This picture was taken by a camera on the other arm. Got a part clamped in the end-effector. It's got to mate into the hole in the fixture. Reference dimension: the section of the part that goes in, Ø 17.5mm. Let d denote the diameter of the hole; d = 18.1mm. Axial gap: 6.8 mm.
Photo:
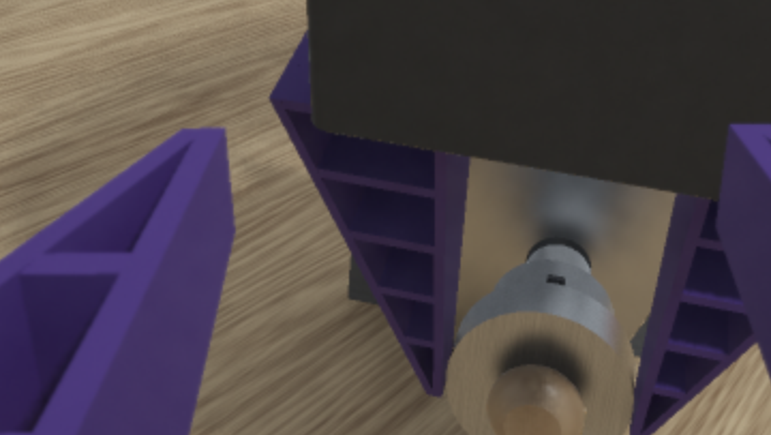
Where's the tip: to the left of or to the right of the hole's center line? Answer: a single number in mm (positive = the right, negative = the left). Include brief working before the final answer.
Tip at [558, 272], hole at [558, 266]
Gap along the axis ≈ 6.8 mm
Pushed straight in, it lands at [560, 258]
Its miss has a component of 0.6 px to the right
Scale that way ≈ 3.7 px/mm
Offset = 0.6 / 3.7 = 0.2 mm
So: 0.2
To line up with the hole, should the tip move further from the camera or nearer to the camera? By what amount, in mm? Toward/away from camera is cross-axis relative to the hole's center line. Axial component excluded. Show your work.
Tip at [558, 272], hole at [558, 266]
Gap along the axis ≈ 6.8 mm
Pushed straight in, it lands at [560, 258]
Its miss has a component of 7.9 px nearer to the camera
Scale that way ≈ 3.18 px/mm
Offset = 7.9 / 3.18 = 2.5 mm
So: Further, 2.5 mm
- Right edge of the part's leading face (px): [588, 278]
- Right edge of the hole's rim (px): [591, 272]
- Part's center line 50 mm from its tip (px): [537, 394]
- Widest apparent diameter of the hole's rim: 67 px
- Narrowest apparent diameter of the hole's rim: 57 px
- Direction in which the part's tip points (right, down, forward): [0.19, -0.32, 0.93]
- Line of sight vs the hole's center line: 32°
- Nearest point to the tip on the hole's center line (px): [556, 280]
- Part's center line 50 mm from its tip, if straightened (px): [537, 394]
